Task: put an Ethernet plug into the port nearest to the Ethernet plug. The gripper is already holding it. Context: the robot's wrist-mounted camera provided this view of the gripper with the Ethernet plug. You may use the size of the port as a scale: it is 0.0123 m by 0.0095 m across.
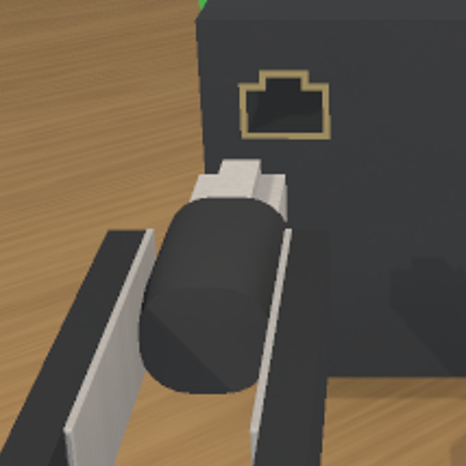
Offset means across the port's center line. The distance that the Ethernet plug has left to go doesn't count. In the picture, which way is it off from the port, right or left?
left
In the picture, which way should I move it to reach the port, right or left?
right
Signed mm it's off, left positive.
2 mm
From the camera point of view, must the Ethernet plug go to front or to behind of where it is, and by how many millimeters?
To front, 1 mm
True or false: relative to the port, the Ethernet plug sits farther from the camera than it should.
True
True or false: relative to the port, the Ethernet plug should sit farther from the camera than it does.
False
